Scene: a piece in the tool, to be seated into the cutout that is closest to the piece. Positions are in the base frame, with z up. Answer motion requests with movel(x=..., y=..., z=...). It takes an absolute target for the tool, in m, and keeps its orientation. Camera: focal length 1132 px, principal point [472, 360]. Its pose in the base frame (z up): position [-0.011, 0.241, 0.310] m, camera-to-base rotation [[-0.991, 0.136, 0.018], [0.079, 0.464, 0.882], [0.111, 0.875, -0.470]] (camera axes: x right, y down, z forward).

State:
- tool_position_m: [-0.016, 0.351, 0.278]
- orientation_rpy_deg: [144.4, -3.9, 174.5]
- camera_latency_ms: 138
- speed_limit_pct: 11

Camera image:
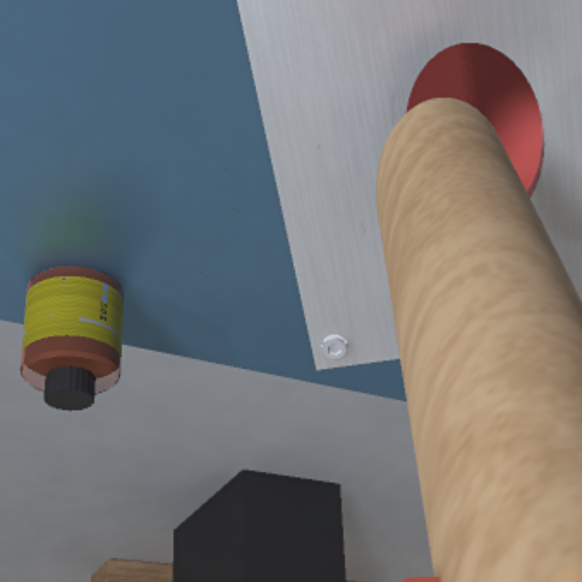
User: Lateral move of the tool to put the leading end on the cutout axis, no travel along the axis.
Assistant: movel(x=-0.024, y=0.351, z=0.278)
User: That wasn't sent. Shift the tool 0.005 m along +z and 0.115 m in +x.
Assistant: movel(x=0.099, y=0.351, z=0.283)
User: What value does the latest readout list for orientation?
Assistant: [144.4, -3.9, 174.5]
